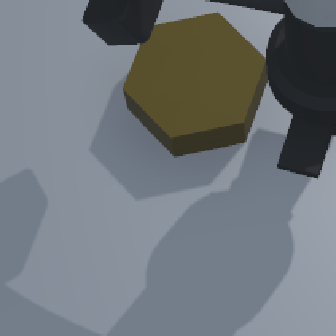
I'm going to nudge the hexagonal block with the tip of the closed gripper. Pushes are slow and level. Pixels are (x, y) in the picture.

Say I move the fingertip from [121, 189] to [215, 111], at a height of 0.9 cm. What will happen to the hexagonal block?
It slides, and turns counterclockwise by about 35° (seen from above).
